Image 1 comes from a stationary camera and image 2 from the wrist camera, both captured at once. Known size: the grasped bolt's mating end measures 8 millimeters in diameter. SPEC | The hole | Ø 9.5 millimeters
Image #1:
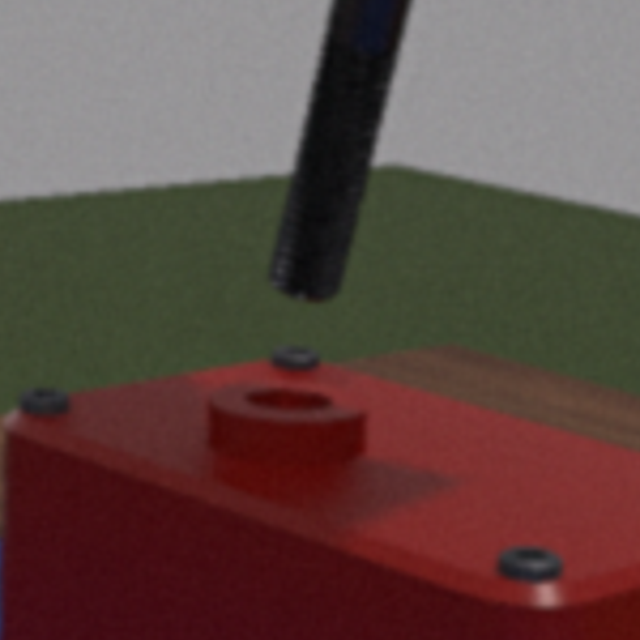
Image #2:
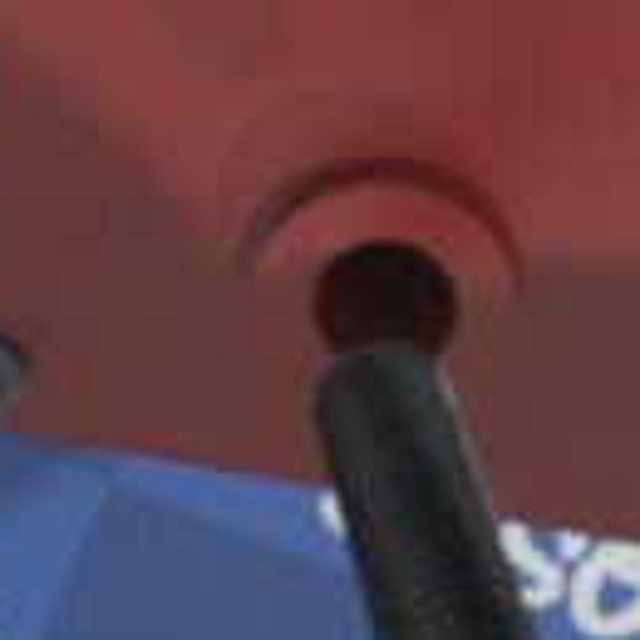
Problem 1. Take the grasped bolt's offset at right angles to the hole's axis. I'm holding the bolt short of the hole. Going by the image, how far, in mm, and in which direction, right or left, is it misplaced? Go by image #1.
0.9 mm, right

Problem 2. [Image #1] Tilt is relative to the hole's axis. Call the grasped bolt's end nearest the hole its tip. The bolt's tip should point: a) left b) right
b

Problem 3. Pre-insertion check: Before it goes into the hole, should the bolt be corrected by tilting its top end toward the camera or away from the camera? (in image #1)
Its top end should be tilted 18° away from the camera.
